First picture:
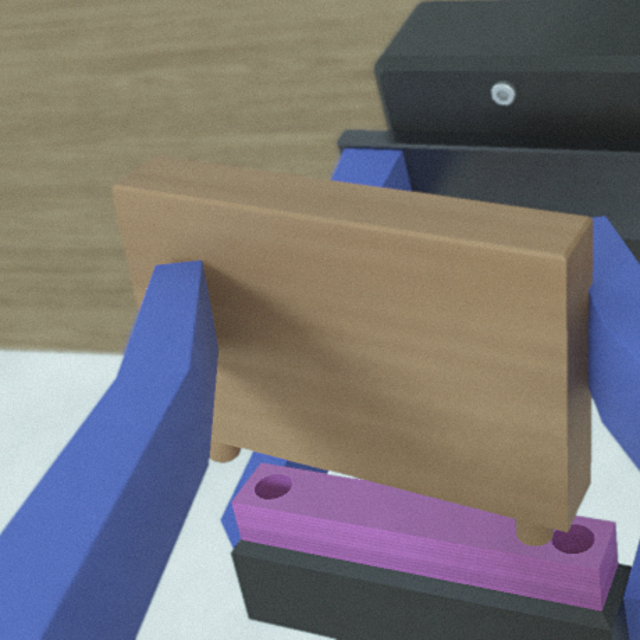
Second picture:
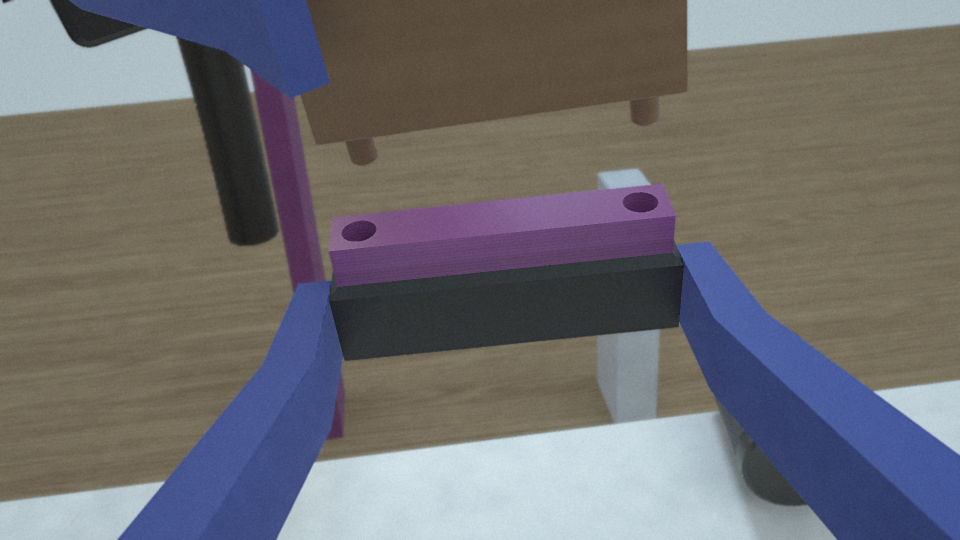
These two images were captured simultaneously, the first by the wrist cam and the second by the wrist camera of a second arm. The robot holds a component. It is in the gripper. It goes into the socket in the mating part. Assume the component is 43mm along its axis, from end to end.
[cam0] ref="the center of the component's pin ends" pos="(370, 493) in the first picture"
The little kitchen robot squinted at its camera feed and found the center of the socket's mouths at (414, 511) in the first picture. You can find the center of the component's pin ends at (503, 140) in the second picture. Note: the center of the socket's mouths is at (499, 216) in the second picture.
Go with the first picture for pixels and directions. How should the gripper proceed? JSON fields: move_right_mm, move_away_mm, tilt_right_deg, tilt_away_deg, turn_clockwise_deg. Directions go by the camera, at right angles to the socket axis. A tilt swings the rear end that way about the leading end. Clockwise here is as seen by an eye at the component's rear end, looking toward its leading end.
{"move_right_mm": 5.4, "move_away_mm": 5.8, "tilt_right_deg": -3, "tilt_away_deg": 2, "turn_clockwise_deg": -3}

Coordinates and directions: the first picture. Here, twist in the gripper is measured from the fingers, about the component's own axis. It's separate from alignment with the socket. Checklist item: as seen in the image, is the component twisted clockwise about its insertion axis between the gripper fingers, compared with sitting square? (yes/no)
Yes

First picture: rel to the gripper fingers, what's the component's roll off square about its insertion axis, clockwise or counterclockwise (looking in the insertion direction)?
clockwise
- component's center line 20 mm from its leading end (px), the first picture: (356, 368)
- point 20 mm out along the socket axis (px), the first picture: (394, 393)
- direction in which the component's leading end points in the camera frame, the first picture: [0.09, 0.86, 0.50]
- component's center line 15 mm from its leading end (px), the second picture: (489, 53)
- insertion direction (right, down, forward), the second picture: [0.08, 0.77, 0.63]
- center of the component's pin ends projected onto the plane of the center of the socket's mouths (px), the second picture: (506, 188)
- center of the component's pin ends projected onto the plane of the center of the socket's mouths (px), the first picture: (381, 546)

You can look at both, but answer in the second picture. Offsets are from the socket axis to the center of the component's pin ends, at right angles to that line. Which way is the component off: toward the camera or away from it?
Away from the camera, 7.7 mm.

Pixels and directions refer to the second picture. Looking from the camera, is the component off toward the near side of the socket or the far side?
Far side
